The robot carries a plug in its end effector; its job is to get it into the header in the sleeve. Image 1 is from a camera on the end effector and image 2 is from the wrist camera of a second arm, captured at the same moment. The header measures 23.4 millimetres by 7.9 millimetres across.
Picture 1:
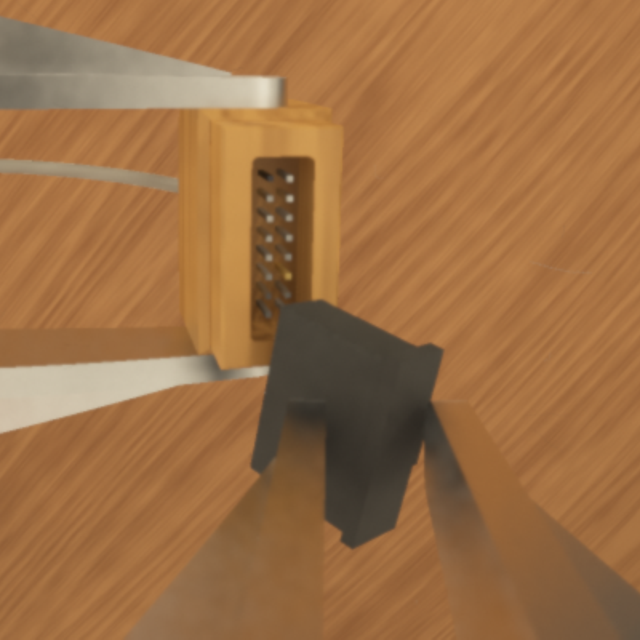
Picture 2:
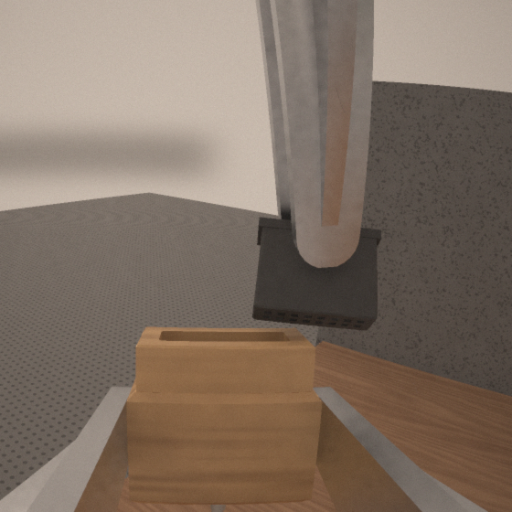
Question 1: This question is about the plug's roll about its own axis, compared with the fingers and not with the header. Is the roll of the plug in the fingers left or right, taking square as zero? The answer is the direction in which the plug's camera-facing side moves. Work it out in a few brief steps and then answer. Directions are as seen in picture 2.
Across its leading end, its midline runs from (252, 313) to (372, 325)
Square in the fingers, that would run from (255, 308) to (366, 330)
So it's rolled about 15° left
Answer: left
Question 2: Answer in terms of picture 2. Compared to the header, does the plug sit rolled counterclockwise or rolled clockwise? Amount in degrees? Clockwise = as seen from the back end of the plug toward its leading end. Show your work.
Across its leading end, its midline runs from (252, 313) to (372, 325)
Matched to the header, that would run from (253, 310) to (370, 327)
So it's rolled about 7° clockwise
Answer: clockwise, 7°
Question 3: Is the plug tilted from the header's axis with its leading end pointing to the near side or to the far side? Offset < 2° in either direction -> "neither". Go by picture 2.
near side
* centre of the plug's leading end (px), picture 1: (284, 385)
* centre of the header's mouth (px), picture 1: (282, 250)
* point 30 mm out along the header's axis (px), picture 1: (364, 329)
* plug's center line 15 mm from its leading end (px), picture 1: (374, 439)
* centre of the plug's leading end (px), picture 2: (313, 319)
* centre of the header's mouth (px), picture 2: (224, 336)
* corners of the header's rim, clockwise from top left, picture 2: (161, 330), (283, 331), (291, 341), (158, 340)
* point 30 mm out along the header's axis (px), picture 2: (227, 171)
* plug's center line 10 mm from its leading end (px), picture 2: (316, 271)
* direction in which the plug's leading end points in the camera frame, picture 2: [-0.16, 0.87, -0.46]
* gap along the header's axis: 3.1 mm
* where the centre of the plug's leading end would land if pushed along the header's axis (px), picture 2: (312, 336)
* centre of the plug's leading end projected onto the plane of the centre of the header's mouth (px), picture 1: (278, 376)
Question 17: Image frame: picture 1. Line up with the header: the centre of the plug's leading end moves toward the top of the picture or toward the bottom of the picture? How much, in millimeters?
up, 16.6 mm
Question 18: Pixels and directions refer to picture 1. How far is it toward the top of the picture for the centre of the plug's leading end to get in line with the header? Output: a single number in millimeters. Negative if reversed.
16.6
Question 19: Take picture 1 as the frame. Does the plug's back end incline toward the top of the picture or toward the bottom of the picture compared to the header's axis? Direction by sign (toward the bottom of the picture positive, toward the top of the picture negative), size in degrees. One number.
9
